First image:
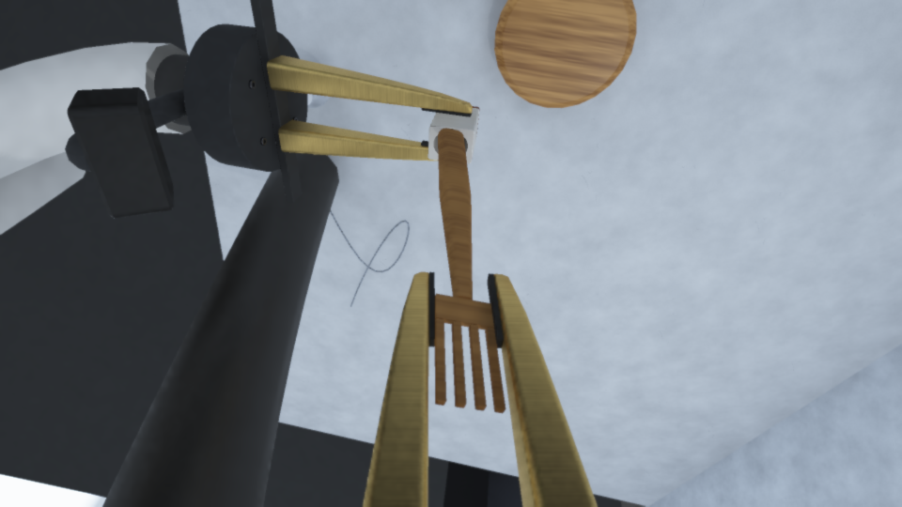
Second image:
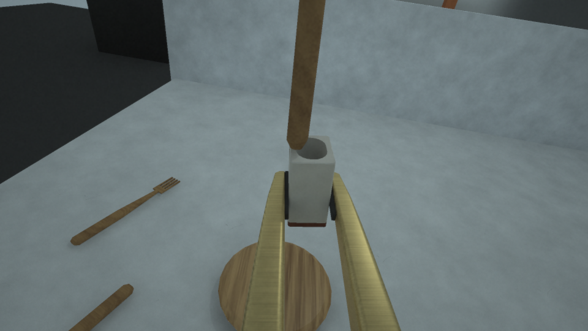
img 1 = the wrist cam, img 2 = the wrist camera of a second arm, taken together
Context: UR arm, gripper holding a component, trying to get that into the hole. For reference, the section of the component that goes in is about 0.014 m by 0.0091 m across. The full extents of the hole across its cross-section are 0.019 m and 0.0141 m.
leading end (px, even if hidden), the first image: [450, 133]
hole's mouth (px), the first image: [450, 145]
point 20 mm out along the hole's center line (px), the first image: [445, 160]
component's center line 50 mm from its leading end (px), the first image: [454, 182]
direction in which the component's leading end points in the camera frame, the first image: [-0.02, -0.64, 0.76]
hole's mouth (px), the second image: [311, 147]
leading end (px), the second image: [296, 146]
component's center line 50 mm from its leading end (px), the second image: [310, 24]
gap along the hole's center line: 1 mm
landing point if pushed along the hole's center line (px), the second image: [296, 147]
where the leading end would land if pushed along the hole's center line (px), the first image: [450, 133]

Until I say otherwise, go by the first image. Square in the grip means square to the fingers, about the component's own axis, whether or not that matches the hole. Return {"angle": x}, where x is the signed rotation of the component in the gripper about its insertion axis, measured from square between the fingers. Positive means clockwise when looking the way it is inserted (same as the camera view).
{"angle": 12}

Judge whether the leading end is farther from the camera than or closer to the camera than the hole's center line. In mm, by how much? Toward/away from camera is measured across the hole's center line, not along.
closer, 6 mm

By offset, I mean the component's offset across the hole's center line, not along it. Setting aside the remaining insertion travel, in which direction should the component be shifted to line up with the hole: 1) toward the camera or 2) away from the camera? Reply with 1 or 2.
2

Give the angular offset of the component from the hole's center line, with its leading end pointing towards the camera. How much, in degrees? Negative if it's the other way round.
1

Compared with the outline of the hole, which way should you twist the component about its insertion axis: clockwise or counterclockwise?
Twist it counterclockwise.

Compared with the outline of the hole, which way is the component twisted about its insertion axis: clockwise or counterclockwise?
It's twisted clockwise.
